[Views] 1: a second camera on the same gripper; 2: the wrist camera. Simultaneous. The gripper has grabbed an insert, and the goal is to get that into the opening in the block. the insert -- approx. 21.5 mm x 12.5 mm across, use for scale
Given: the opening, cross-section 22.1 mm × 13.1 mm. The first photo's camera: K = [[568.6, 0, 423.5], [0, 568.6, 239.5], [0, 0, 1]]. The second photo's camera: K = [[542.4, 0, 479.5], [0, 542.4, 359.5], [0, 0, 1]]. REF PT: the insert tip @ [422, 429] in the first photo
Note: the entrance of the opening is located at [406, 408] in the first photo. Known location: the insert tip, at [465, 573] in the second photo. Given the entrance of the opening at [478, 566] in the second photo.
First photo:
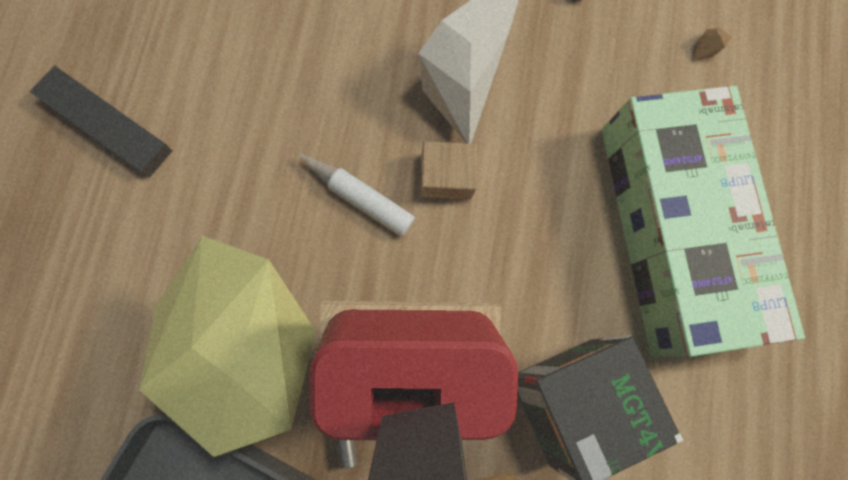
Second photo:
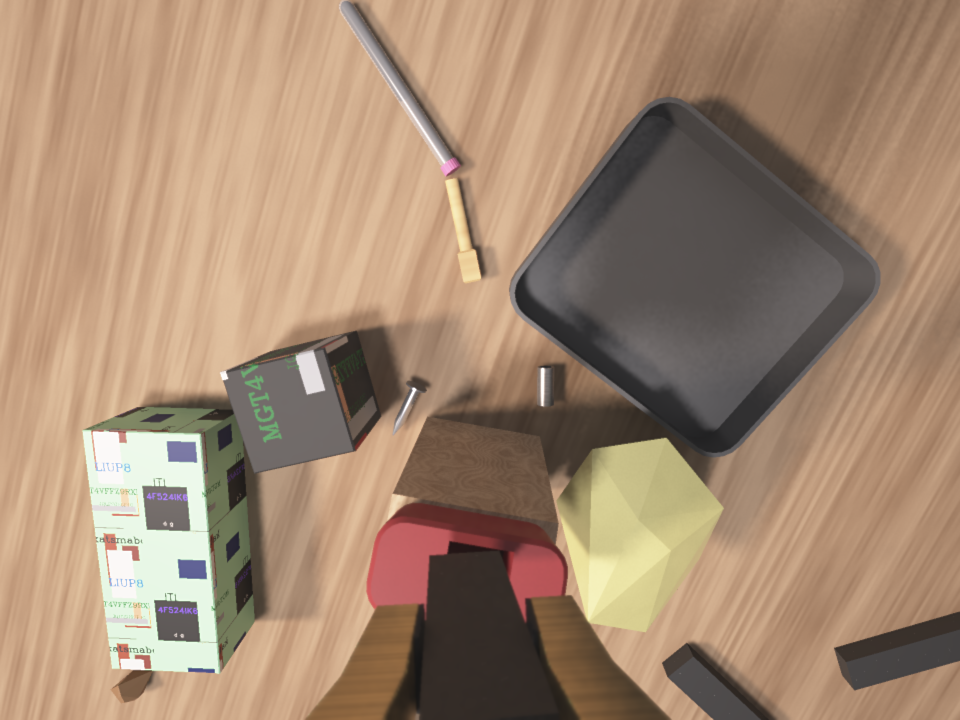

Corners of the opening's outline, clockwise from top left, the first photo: [371, 388], [441, 388], [440, 427], [370, 427]
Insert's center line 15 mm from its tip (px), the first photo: [421, 451]
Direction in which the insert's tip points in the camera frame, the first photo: [0.01, -0.06, 1.00]
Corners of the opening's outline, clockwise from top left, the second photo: [449, 540], [514, 552], [507, 593], [442, 581]
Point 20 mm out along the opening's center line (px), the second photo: [479, 582]
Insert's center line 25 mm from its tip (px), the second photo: [469, 606]
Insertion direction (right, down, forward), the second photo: [-0.02, 0.14, 0.99]
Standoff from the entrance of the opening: 13.9 mm
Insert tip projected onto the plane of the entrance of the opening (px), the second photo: [465, 563]
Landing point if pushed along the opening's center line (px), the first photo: [420, 409]
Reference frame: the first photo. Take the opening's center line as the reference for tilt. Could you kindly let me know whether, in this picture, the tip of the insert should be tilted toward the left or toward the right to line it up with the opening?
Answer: The tip should be tilted toward the left.
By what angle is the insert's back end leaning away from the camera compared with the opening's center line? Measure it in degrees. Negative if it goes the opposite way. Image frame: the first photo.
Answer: -5
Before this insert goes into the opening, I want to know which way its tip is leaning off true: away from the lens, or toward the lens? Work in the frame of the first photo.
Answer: Away from the lens
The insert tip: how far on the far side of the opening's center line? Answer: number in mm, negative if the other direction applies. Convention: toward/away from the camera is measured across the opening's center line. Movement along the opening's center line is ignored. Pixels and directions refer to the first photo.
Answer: 0.9
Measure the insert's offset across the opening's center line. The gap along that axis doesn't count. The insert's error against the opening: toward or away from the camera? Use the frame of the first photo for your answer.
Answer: Away
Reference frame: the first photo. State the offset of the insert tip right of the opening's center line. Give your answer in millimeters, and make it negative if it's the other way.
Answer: 4.4
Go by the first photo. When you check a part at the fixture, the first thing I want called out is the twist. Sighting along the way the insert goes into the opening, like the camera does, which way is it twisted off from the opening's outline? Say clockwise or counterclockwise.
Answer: counterclockwise
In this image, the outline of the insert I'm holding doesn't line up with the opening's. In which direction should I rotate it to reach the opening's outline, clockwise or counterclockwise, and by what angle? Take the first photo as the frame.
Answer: Clockwise, 13°.
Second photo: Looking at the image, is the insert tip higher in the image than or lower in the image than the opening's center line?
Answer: Higher
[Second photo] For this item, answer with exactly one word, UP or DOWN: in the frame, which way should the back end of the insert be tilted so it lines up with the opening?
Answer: UP
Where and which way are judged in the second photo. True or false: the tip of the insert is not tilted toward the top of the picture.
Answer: False
